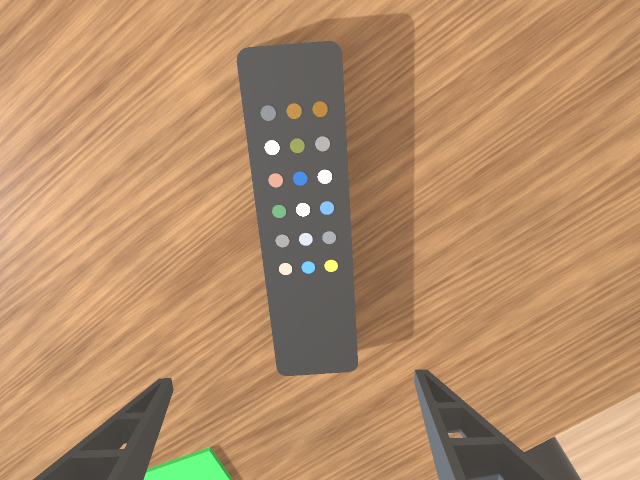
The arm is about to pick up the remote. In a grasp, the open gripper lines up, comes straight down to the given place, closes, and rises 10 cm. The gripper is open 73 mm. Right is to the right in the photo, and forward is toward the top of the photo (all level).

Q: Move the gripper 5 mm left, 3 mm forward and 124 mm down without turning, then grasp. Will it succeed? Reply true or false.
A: true
